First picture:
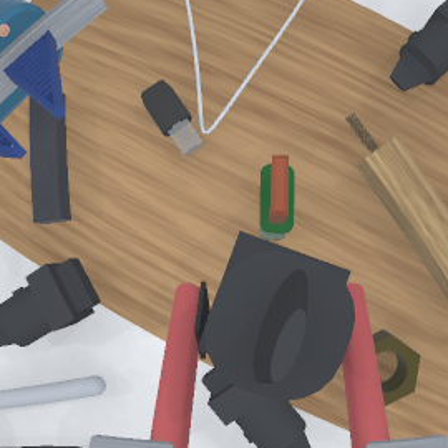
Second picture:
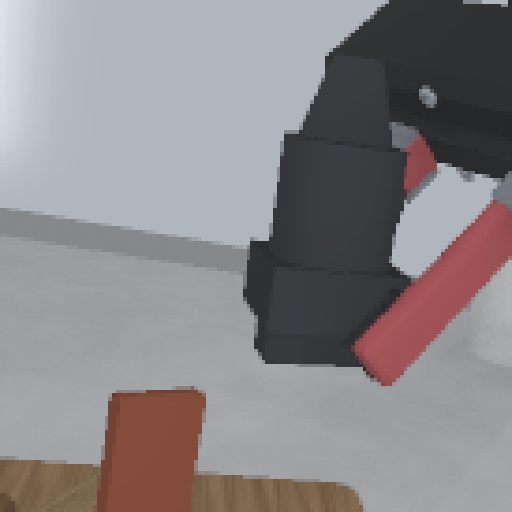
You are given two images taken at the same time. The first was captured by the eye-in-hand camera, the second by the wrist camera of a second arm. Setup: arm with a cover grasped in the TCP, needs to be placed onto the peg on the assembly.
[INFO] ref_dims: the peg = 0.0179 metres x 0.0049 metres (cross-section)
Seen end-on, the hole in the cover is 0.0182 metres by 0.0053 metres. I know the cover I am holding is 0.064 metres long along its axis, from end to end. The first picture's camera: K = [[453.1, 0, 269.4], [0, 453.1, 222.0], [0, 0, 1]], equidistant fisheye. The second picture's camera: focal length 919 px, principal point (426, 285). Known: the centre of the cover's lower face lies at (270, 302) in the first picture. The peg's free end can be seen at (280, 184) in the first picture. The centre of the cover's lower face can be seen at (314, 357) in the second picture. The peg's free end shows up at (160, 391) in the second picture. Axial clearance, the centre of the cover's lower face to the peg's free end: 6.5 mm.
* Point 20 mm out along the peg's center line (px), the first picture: (283, 171)
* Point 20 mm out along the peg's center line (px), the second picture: (173, 294)
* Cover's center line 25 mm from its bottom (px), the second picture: (331, 245)
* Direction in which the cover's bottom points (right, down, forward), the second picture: [-0.17, 0.97, 0.20]
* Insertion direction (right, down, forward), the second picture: [-0.19, 0.96, 0.20]
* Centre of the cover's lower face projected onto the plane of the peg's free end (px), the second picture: (309, 385)
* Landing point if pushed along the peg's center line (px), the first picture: (270, 300)

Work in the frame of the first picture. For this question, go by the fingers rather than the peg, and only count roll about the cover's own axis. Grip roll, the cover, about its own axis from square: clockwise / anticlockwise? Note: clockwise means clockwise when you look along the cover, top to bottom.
Clockwise

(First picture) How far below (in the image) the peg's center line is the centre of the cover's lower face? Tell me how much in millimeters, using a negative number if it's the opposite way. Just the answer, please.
+33.3

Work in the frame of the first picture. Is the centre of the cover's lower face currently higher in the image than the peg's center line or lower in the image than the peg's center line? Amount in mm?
33.3 mm lower

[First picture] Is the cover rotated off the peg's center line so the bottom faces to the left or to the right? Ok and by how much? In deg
1° left

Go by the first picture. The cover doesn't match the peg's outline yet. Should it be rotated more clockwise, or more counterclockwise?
It should be rotated more counterclockwise.

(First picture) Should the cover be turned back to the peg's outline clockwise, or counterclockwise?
counterclockwise

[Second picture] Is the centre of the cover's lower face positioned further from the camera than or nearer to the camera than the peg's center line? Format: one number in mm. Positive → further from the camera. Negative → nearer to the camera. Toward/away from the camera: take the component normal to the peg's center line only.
+15.4

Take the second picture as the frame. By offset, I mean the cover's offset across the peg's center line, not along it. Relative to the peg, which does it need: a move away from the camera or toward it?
toward
